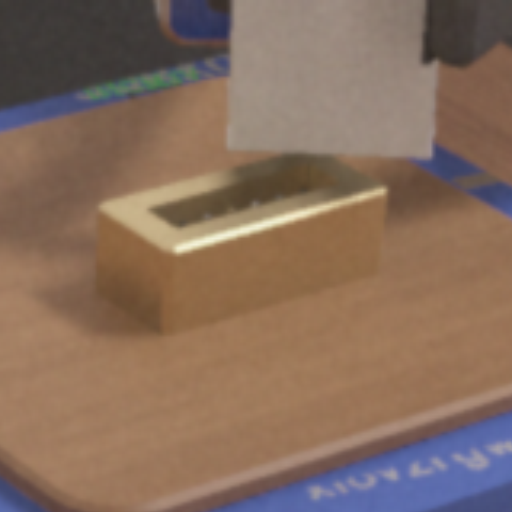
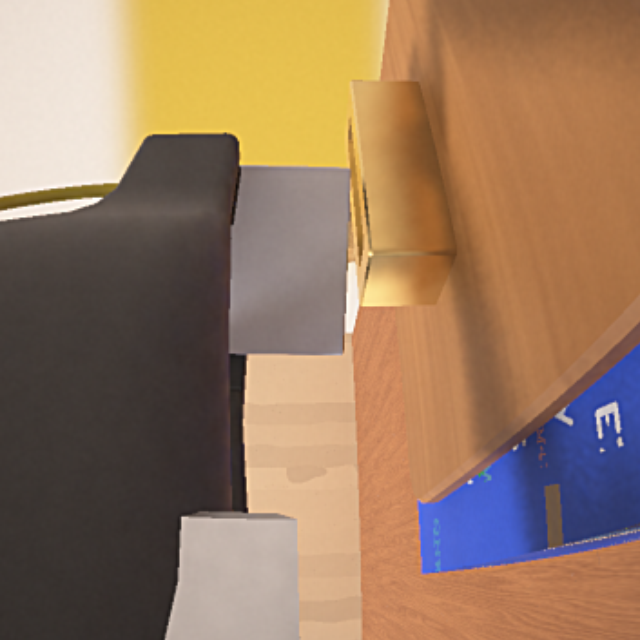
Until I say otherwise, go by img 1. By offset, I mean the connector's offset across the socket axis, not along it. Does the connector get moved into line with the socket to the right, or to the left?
left

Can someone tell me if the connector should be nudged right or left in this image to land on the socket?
It should be nudged left.

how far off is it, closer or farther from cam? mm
farther, 11.8 mm

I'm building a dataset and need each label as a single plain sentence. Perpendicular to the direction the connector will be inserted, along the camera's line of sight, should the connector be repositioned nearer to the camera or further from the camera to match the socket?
It should be repositioned nearer to the camera.

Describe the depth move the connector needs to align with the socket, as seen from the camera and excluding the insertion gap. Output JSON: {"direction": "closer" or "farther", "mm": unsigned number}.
{"direction": "closer", "mm": 11.8}

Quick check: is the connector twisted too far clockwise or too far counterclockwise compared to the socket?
clockwise

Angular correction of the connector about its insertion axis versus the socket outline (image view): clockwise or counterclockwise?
counterclockwise

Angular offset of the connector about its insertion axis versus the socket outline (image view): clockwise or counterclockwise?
clockwise

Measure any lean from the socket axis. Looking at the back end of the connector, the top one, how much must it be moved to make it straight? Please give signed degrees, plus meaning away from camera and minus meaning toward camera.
-2°

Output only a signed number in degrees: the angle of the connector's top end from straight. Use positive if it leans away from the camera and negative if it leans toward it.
2

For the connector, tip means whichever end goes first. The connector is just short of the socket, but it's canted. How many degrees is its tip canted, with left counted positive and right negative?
-2°

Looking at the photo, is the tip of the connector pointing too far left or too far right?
It's pointing too far right.

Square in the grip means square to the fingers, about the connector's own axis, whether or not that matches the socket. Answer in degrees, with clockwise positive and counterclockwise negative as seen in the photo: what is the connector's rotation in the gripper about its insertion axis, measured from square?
-24°

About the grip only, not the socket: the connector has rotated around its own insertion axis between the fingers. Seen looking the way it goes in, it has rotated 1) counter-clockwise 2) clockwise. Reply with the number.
1
